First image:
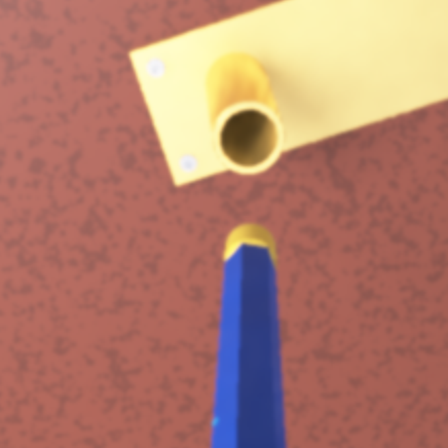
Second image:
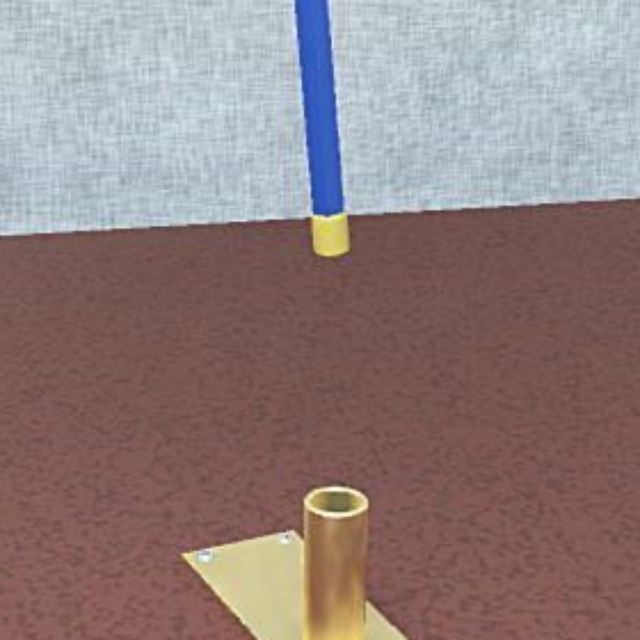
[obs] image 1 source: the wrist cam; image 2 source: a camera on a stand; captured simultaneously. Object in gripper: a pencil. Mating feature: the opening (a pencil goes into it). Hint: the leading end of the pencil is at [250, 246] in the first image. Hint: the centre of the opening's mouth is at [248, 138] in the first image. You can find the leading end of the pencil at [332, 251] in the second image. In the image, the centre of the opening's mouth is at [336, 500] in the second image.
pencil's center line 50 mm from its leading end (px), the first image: [250, 350]
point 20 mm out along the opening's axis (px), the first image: [255, 167]
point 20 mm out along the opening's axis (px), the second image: [337, 432]
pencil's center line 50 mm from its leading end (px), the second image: [316, 62]
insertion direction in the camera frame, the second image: [0.00, 0.95, 0.32]
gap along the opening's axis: 72.1 mm
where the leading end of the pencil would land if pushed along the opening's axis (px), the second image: [326, 509]
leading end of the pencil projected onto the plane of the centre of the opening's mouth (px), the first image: [228, 124]
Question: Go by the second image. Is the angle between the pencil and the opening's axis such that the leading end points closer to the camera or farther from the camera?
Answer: farther
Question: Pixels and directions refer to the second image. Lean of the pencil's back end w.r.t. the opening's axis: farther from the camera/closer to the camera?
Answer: closer
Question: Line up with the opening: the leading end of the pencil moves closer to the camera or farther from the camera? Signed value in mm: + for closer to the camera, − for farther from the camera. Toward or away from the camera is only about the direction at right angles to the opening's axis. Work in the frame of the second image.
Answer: -5.4
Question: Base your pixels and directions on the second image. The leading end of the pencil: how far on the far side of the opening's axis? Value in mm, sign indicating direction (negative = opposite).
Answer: -5.4
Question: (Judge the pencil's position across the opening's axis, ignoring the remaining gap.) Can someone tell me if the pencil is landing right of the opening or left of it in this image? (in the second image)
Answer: It's landing left of it.
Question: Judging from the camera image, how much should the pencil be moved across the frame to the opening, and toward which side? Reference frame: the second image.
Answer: 2.5 mm toward the right
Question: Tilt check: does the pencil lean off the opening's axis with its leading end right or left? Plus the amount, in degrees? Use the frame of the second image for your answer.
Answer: right, 5 degrees
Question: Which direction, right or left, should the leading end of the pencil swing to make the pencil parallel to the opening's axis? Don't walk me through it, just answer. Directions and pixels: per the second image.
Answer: left
